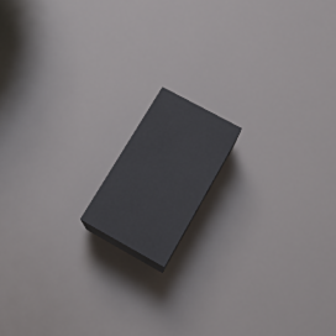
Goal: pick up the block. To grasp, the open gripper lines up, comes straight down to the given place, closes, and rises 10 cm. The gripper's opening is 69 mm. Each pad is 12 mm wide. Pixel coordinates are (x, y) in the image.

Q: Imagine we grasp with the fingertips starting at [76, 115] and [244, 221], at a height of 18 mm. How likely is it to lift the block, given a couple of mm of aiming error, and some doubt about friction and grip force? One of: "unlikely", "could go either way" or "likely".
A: could go either way
